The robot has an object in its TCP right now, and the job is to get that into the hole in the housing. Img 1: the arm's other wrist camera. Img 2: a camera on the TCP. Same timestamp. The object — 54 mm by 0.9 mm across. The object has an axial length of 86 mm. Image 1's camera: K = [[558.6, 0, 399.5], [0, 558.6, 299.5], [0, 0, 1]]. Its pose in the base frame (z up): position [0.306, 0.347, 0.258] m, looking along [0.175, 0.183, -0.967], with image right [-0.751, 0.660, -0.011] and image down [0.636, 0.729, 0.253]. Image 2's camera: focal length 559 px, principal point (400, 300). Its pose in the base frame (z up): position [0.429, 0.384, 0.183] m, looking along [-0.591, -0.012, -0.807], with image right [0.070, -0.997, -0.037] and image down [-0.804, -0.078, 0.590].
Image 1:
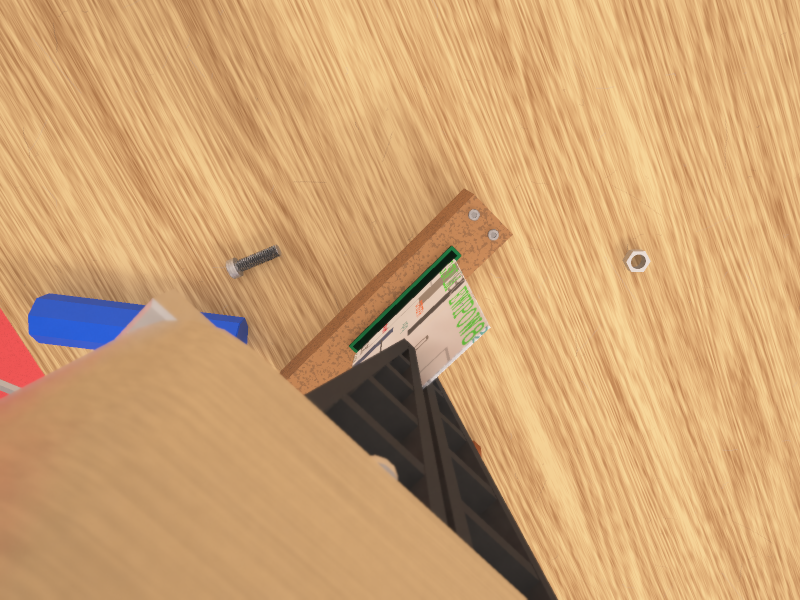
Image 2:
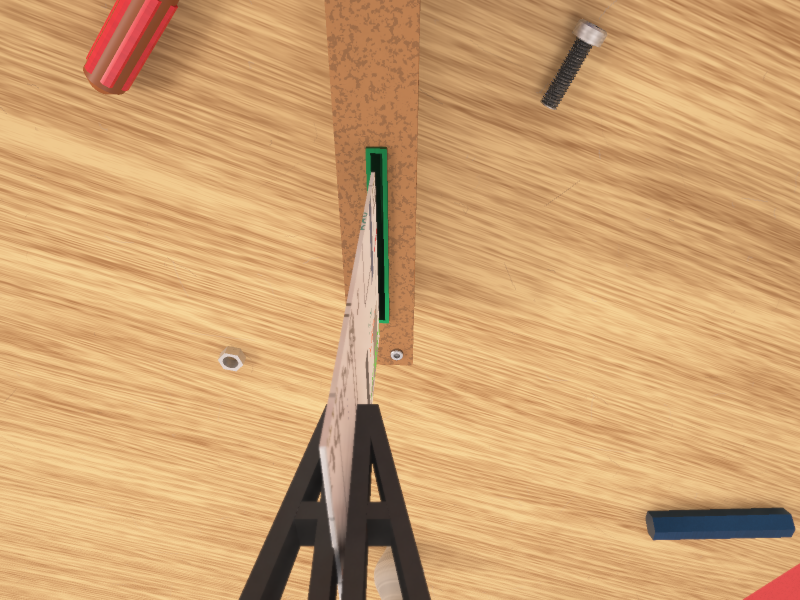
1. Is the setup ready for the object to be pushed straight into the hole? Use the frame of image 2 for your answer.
Yes. It's lined up and straight, so push it straight in.
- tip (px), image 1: (404, 308)
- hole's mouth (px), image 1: (404, 302)
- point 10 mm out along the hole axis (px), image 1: (403, 308)
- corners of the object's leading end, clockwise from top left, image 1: (357, 352), (451, 261), (452, 262), (358, 353)
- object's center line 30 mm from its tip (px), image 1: (404, 332)
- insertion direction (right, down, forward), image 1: [0.01, -0.25, 0.97]
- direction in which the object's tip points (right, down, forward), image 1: [0.00, -0.25, 0.97]
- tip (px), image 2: (375, 262)
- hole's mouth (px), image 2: (378, 245)
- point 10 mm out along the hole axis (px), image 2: (376, 263)
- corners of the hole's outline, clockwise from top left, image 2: (370, 153), (382, 153), (385, 320), (375, 320)
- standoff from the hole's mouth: 0.93 cm
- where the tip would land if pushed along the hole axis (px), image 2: (378, 245)
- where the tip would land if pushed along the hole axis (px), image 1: (404, 302)
